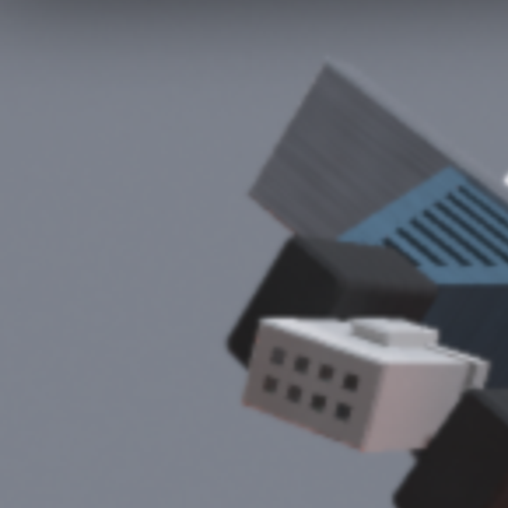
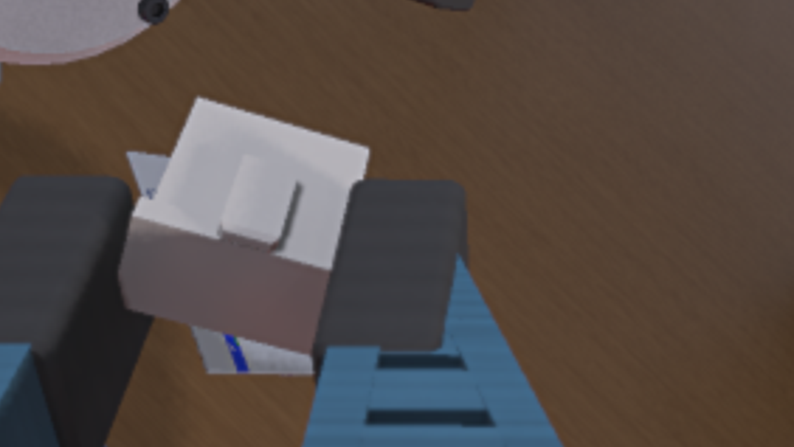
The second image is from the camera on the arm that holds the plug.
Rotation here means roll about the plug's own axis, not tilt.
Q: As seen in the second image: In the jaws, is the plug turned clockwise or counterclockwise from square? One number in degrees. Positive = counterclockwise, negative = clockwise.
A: -20

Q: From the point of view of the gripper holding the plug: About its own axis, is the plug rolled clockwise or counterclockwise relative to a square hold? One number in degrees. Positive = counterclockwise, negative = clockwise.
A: -20

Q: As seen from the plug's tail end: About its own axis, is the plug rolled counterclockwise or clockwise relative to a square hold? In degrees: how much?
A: clockwise, 20°

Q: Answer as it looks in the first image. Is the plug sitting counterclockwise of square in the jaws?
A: yes
